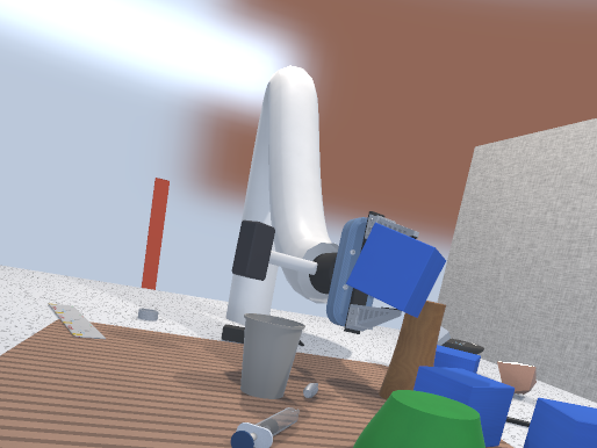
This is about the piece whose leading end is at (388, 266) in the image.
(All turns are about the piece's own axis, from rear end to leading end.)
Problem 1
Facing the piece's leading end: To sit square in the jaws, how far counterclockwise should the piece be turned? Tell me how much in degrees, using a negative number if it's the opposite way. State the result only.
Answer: 15
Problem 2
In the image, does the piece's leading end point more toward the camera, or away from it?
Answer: toward
